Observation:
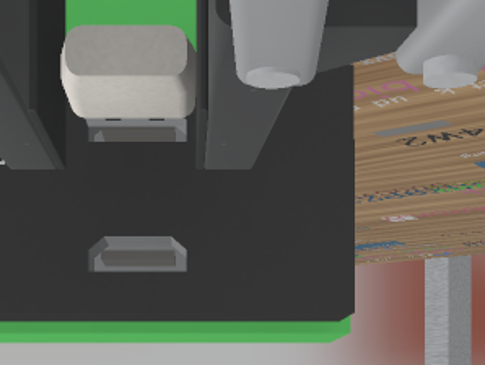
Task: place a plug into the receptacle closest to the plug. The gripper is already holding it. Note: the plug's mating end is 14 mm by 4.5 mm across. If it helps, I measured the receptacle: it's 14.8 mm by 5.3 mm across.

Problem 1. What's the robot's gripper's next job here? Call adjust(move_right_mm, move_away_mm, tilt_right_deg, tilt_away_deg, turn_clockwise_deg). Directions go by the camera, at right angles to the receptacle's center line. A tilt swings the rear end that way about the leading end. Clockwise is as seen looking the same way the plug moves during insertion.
adjust(-0.2, -0.3, 0, 0, 0)
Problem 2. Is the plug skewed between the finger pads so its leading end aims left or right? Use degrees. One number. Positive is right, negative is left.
0
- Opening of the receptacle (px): [137, 124]
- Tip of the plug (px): [136, 111]
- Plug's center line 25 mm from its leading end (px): [126, 55]
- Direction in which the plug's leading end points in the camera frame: [0.00, 0.00, 1.00]
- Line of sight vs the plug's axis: 16°
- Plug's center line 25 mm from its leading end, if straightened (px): [125, 54]
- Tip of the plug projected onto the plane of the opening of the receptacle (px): [138, 122]
